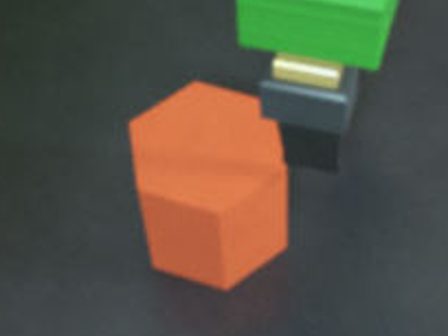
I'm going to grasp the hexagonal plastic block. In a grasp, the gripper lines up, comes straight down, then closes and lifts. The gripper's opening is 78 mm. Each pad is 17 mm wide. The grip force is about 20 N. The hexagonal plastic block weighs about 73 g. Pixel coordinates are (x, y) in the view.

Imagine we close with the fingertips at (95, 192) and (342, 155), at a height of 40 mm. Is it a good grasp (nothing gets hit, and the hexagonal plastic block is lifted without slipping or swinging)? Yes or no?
Yes
